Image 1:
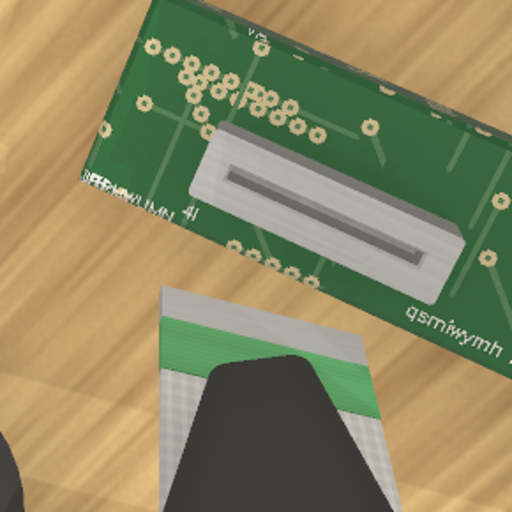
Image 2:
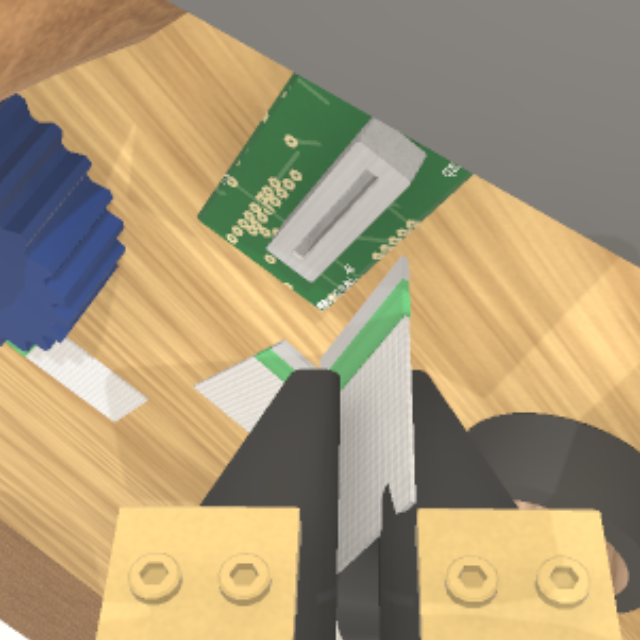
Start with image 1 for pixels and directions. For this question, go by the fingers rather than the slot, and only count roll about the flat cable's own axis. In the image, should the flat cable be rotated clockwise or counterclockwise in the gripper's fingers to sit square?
counterclockwise

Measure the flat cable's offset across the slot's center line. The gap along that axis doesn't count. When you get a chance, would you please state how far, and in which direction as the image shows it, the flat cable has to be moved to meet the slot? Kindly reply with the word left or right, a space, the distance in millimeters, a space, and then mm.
right 5.4 mm

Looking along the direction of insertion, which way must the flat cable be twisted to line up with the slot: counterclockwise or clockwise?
clockwise

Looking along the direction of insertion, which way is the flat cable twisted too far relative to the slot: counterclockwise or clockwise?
counterclockwise

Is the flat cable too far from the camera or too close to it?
Too far from the camera, by 8.4 mm.

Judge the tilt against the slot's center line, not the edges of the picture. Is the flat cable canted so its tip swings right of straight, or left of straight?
Left

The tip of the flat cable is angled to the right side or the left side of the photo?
It is angled to the left side.

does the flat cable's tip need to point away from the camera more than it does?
yes
